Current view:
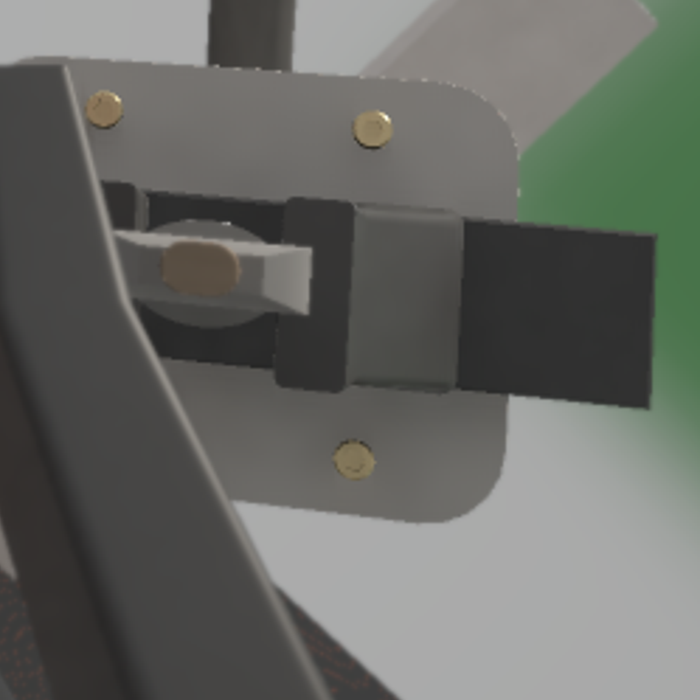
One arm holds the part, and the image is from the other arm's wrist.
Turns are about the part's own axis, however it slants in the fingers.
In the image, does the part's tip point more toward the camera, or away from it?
Toward
